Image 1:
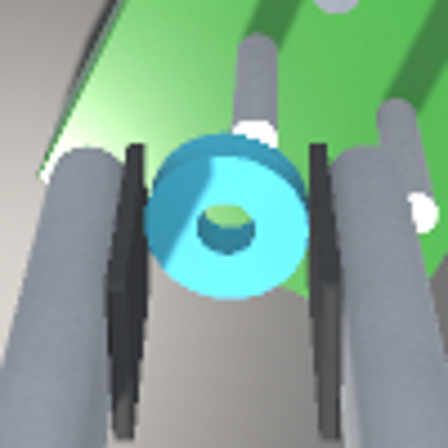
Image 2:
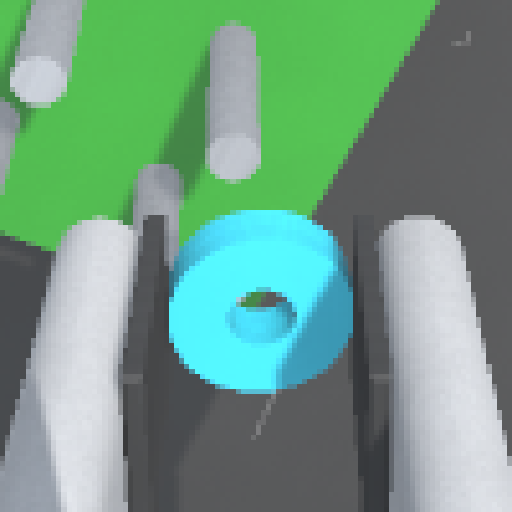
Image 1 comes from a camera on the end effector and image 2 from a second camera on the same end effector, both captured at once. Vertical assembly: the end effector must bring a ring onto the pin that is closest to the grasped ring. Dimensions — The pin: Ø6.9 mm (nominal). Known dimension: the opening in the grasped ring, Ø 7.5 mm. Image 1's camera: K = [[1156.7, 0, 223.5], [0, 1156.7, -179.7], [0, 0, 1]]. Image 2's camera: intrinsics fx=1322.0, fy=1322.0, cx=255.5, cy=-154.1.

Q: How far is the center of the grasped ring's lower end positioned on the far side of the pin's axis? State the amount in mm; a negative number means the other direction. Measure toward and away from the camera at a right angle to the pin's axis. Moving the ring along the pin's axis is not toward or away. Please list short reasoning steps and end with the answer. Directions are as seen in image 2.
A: Image 2: leading end at (258, 283), pin at (233, 158)
Image 1: leading end at (229, 202), pin at (253, 140)
Let g be the gap along the axis, d the offset away from image 2's camera, and s the offset to the right in image 2
s ≈ 2.7 mm
In image 2 it looks 13.8 mm out along the axis: 0.57 g + 0.82 d - 0.01 s = 13.8
In image 1 it looks 7.8 mm out along the axis: 0.51 g - 0.86 d + 0.03 s = 7.8
Solving: g = 20.1 mm, d = 2.9 mm
=> 2.9
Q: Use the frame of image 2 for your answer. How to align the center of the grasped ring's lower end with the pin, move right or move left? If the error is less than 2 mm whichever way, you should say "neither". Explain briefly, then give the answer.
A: Leading end at (258, 283), pin at (233, 158)
Gap along the axis ≈ 20.0 mm
Pushed straight on, it lands at (255, 177)
Its miss has a component of 21.5 px right
Scale that way ≈ 7.89 px/mm
Offset = 21.5 / 7.89 = 2.7 mm
=> left
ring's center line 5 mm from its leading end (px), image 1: (226, 225)
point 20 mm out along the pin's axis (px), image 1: (250, 222)
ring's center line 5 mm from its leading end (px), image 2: (261, 313)
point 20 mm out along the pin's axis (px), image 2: (234, 262)
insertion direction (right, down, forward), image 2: [-0.02, -0.37, 0.93]
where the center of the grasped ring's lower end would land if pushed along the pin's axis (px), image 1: (235, 122)
